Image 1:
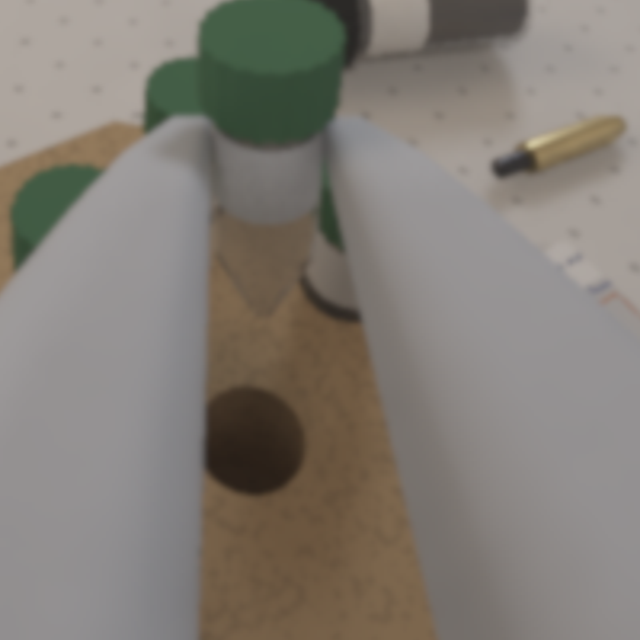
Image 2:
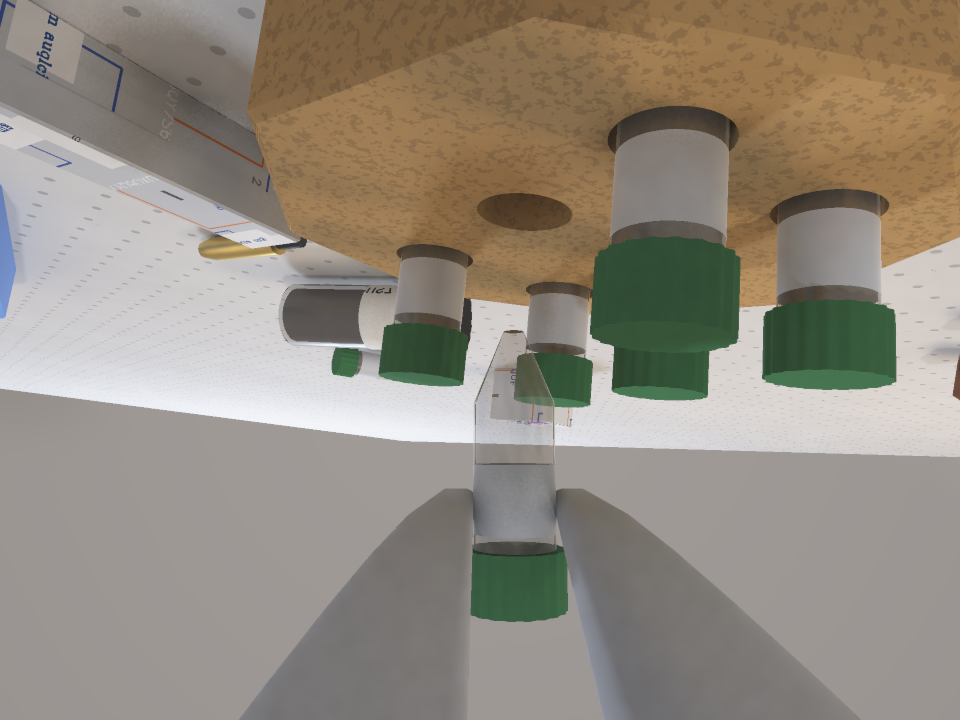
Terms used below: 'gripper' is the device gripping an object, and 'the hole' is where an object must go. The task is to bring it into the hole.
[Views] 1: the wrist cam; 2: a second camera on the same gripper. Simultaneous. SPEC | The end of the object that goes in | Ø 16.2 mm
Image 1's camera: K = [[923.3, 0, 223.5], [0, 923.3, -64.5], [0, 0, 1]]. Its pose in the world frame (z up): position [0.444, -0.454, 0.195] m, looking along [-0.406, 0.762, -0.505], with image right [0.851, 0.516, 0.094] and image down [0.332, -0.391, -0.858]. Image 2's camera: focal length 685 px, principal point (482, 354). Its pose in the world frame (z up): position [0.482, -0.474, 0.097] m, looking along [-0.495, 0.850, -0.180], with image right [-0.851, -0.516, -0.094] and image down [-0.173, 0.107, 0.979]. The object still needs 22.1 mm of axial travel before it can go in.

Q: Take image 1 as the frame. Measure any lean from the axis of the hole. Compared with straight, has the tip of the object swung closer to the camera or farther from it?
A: closer
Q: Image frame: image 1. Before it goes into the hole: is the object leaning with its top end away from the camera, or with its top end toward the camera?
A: away
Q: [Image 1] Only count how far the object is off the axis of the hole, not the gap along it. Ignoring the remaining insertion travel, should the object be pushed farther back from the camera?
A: No.
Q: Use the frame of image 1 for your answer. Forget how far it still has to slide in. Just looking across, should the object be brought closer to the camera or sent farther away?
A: closer
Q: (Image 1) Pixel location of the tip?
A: (262, 308)
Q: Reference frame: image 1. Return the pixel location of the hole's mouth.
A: (250, 438)
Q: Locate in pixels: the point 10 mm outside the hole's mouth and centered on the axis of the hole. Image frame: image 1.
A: (257, 402)
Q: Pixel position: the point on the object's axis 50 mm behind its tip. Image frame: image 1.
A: (270, 55)
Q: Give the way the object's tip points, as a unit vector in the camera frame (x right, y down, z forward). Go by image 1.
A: [0.00, 0.89, 0.46]
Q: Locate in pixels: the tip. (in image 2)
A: (513, 331)
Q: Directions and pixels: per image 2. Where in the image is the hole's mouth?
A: (524, 213)
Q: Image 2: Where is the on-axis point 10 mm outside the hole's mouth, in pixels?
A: (520, 261)
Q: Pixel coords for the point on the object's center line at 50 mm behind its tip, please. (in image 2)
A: (515, 586)
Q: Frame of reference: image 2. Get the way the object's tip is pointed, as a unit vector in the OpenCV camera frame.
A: [0.00, -0.99, 0.13]
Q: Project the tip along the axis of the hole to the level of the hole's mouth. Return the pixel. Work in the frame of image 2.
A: (522, 228)
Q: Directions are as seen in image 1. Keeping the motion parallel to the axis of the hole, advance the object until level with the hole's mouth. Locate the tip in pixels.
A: (248, 390)
